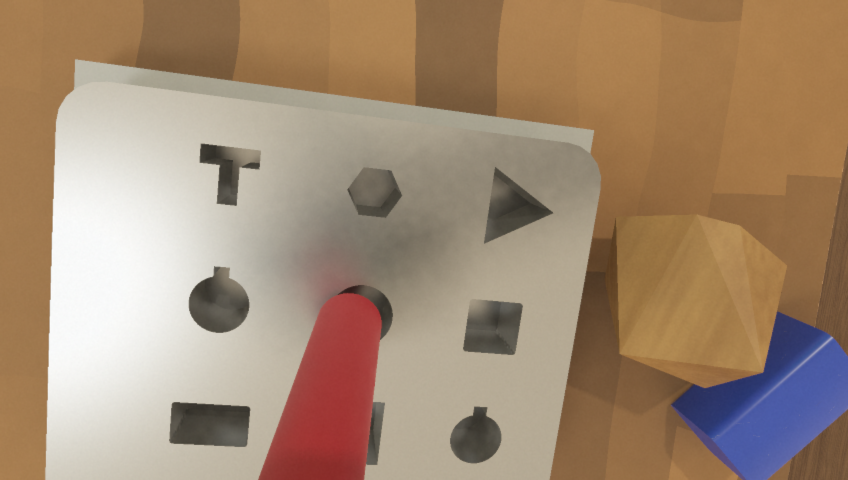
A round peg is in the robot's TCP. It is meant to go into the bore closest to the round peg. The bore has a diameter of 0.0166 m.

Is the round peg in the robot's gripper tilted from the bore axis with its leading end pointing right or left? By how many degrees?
7° right
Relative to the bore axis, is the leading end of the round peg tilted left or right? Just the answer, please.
right
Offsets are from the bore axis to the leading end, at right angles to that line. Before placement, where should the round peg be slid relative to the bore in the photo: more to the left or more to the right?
It should be slid more to the right.
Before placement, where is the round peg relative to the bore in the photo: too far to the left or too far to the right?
It's too far to the left.
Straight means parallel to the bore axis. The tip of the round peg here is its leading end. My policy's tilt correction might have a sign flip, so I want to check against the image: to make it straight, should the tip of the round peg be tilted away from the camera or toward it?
The tip should be tilted away from the camera.
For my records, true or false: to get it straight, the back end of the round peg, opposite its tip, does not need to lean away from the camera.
True
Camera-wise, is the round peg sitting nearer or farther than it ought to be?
farther
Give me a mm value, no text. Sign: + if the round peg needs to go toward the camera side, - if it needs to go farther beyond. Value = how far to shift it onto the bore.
1.1
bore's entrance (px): (360, 316)
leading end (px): (349, 323)
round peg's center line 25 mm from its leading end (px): (338, 370)
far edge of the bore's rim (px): (363, 346)
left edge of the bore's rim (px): (328, 319)
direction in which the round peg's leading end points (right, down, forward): [-0.02, -0.28, 0.96]
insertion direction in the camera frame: [-0.13, -0.18, 0.97]
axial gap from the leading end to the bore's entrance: 1.4 mm
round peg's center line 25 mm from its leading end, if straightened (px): (351, 359)
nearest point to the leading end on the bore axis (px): (360, 318)
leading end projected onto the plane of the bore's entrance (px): (349, 321)
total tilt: 9°
